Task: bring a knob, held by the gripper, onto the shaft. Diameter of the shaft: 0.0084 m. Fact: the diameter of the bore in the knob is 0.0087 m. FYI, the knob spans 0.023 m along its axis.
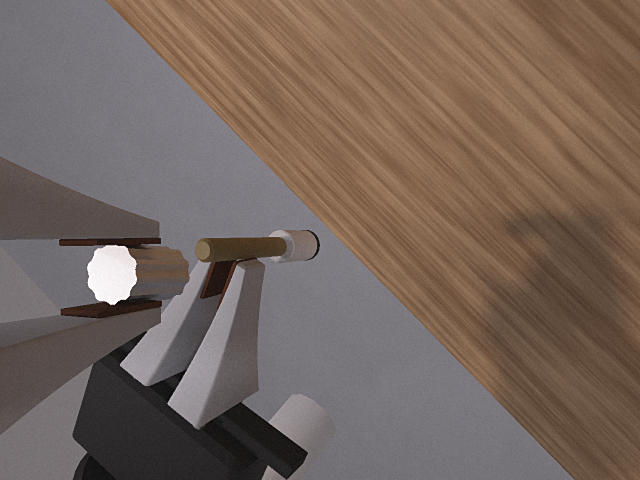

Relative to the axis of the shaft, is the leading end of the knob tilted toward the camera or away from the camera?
Away

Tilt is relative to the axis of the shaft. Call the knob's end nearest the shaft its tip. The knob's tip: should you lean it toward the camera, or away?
toward

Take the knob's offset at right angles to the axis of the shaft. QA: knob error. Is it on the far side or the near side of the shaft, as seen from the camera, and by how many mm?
Near side, 4 mm

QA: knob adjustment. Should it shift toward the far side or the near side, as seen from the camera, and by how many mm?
Far side, 4 mm

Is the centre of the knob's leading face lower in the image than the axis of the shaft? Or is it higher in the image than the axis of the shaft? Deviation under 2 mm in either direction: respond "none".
Lower

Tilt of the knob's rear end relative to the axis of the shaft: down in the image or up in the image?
Up

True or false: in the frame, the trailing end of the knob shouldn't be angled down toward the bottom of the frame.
False

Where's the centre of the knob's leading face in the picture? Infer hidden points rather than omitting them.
(167, 273)

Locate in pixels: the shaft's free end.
(202, 250)

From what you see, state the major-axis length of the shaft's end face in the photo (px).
18

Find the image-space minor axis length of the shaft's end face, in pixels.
14

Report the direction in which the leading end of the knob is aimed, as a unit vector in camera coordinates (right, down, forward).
[0.31, 0.06, 0.95]

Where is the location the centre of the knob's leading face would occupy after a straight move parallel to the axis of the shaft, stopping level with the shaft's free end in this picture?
(212, 268)

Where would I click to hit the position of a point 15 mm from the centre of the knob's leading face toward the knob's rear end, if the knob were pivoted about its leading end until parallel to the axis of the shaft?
(127, 277)

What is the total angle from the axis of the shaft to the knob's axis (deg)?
8.0
